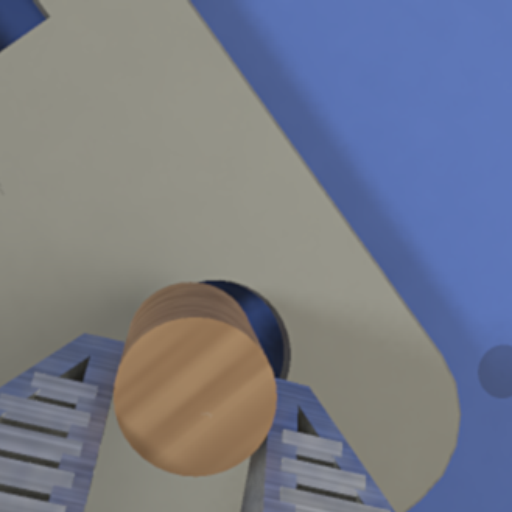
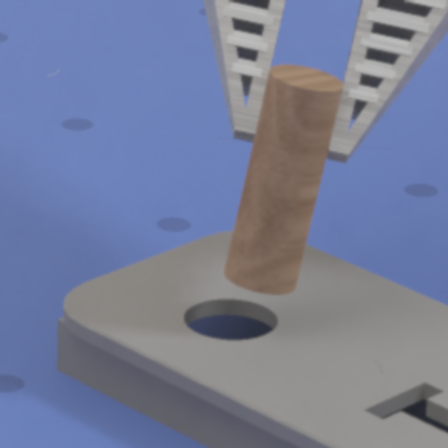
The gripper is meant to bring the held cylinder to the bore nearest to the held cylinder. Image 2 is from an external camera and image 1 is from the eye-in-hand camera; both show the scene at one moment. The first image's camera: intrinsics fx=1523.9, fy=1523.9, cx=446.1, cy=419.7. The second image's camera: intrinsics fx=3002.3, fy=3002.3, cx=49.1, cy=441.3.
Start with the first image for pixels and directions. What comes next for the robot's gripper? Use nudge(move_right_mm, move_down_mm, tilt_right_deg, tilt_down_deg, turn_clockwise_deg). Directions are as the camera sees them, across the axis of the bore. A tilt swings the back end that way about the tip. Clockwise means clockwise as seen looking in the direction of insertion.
nudge(4.2, 1.9, 10, -2, 0)
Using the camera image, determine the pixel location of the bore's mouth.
x=217, y=355
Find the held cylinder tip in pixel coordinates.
x=190, y=344
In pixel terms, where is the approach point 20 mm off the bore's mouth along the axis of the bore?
x=261, y=372
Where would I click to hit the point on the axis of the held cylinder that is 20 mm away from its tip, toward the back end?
x=193, y=371
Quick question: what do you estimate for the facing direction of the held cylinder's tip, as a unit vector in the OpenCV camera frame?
[-0.17, -0.16, 0.97]
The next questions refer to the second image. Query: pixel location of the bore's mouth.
x=230, y=319
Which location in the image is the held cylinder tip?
x=259, y=279
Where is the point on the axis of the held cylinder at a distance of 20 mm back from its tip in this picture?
x=286, y=166
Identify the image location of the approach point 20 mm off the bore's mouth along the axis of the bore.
x=236, y=208
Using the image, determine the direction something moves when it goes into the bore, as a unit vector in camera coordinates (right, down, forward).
[-0.02, 0.88, 0.48]
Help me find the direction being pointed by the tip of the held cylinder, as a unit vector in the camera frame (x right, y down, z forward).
[-0.18, 0.89, 0.41]
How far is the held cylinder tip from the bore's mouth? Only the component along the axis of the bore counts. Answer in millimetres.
8.0 mm
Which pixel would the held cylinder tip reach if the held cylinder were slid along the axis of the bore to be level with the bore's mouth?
x=257, y=323
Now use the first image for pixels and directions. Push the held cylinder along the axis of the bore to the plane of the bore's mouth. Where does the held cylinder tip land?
x=176, y=338
